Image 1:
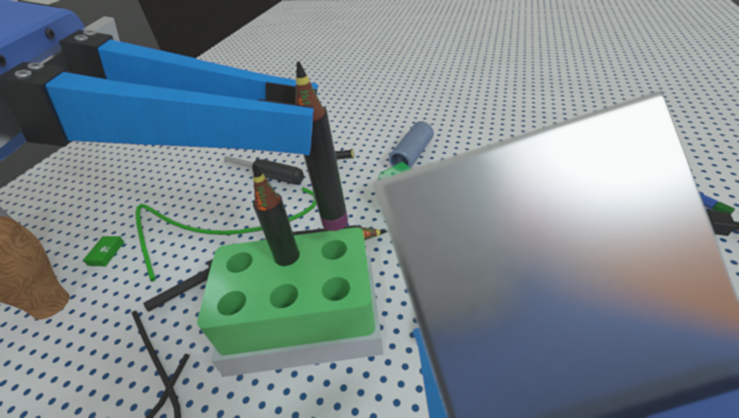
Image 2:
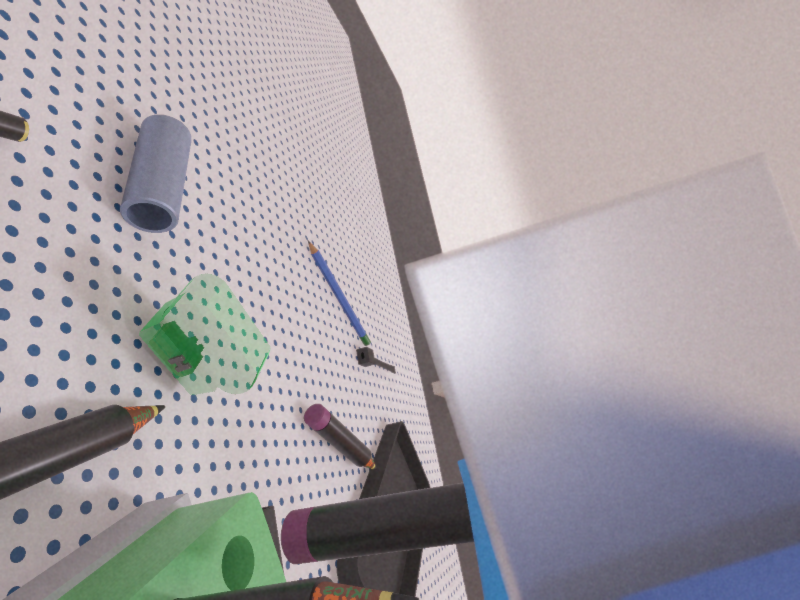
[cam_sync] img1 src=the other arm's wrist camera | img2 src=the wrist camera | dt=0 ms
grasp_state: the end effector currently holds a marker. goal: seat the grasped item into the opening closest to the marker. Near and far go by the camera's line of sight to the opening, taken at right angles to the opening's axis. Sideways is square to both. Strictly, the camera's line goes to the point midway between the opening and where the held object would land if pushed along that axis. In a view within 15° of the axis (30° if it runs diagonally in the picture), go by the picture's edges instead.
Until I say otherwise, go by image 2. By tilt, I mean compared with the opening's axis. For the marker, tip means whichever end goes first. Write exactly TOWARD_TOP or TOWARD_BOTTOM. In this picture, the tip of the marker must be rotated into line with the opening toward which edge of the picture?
TOWARD_BOTTOM
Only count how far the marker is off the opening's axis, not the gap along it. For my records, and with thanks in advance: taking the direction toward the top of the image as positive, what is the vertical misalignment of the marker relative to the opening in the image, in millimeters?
+5.3 mm
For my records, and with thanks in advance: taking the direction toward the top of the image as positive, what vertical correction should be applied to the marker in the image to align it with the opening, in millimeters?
-5.3 mm
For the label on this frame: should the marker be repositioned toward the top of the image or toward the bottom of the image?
Bottom
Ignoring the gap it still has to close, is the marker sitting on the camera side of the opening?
No
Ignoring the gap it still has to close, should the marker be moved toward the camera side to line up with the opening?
Yes
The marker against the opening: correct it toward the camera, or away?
toward the camera
